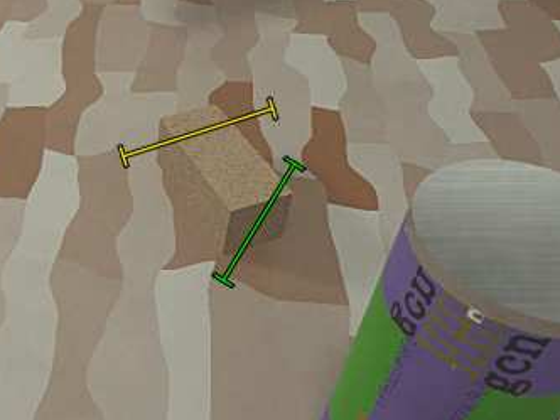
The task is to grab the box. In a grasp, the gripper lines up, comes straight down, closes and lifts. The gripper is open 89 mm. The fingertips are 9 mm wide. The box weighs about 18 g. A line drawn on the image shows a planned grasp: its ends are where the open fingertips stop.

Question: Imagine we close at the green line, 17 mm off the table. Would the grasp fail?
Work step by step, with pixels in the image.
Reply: Open fingertips: [223, 280] and [294, 163]
Way in: clear.
The fingers overlap it by 13 mm from their tips.
They meet a corner or a slope.
That's too steep for friction to hold.
Answer: Yes
